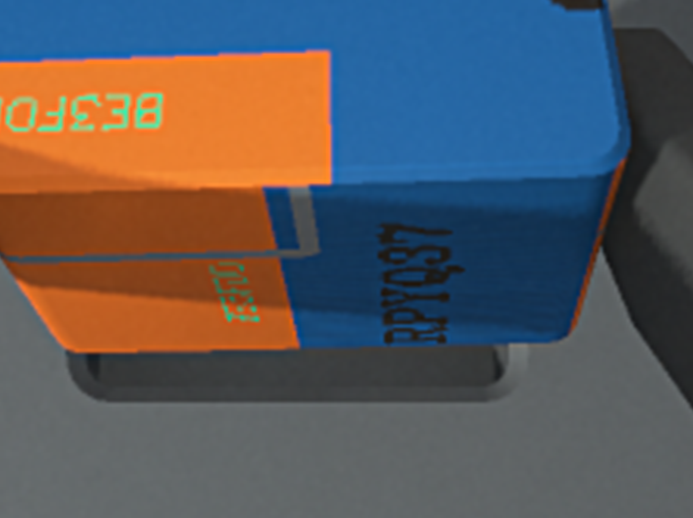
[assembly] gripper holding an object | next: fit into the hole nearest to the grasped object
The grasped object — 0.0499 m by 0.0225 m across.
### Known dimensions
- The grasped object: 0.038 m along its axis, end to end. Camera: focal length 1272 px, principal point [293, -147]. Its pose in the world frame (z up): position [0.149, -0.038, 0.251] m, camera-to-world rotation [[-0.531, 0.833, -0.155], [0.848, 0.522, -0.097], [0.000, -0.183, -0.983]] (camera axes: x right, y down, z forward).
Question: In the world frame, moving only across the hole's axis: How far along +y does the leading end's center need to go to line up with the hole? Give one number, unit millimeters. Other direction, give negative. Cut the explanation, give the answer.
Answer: -3.1

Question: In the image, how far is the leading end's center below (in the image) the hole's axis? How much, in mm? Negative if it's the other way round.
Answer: 3.9

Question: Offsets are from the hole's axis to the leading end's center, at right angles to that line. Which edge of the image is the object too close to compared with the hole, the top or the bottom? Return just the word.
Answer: bottom

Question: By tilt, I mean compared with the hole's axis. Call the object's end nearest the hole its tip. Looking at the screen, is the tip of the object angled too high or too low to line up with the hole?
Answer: Too low

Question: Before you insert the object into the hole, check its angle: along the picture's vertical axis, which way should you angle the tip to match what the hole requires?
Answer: Up

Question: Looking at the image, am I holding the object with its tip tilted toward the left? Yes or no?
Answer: No

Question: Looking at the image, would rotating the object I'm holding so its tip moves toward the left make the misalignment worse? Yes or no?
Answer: No

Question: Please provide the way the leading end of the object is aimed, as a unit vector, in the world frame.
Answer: [0.35, 0.31, -0.88]

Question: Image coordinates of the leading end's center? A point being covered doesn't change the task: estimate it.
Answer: [312, 234]

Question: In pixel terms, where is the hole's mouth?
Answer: [297, 282]

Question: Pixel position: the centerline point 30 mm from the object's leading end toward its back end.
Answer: [288, 90]

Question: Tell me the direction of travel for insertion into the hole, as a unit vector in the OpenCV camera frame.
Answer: [0.00, 0.55, 0.83]

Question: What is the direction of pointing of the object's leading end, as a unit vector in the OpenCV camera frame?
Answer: [0.08, 0.62, 0.78]

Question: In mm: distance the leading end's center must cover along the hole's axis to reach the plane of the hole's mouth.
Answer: Can't tell exactly when looking along the axis: probably 25 to 42 mm. A look from the side would help.

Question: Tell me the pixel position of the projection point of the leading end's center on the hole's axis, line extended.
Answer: [298, 194]

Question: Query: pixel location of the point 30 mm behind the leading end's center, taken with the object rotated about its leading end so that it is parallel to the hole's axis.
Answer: [317, 119]

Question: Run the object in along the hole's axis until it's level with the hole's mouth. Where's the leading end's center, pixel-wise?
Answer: [309, 315]

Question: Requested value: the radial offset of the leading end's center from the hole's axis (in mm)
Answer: 4.2 mm
